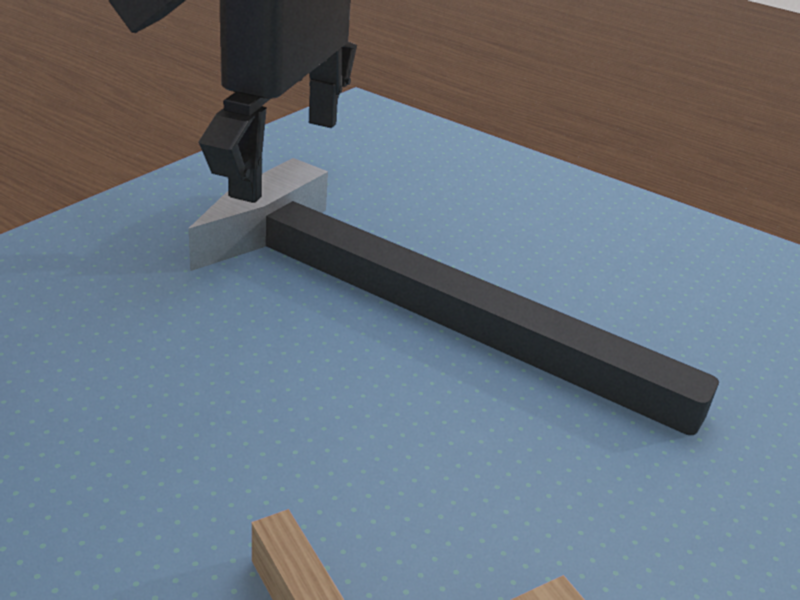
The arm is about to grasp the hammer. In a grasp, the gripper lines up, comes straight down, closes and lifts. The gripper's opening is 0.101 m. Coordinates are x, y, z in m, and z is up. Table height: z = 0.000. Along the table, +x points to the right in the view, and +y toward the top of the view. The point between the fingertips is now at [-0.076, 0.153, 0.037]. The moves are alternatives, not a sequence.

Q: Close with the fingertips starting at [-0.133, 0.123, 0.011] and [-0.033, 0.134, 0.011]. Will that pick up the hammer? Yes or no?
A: Yes

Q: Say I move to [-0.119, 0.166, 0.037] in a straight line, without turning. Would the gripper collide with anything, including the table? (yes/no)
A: no

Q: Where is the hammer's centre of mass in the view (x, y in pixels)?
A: [291, 220]
